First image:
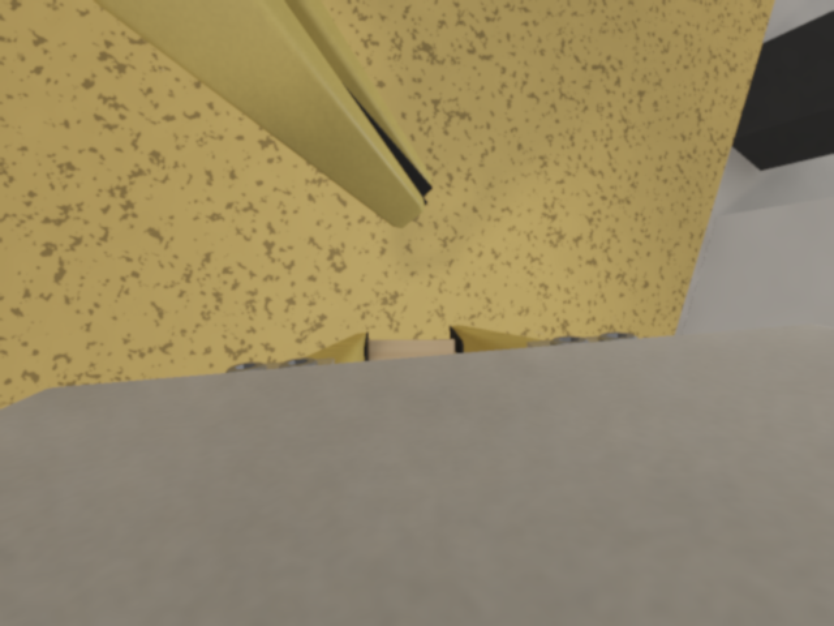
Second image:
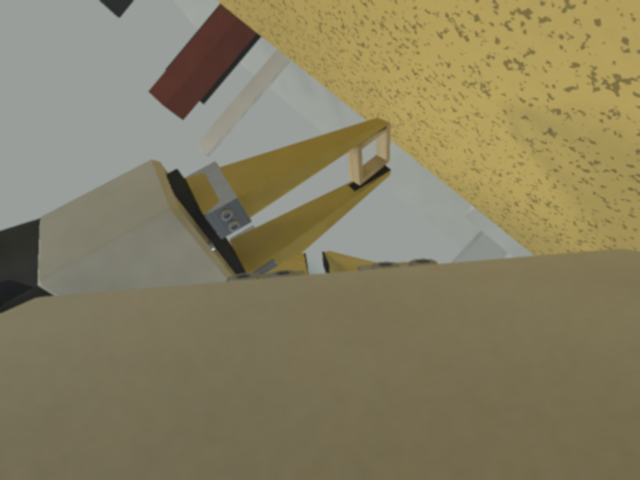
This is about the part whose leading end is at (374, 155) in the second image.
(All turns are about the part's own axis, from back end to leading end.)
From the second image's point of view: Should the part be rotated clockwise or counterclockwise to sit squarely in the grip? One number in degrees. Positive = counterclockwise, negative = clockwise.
+5
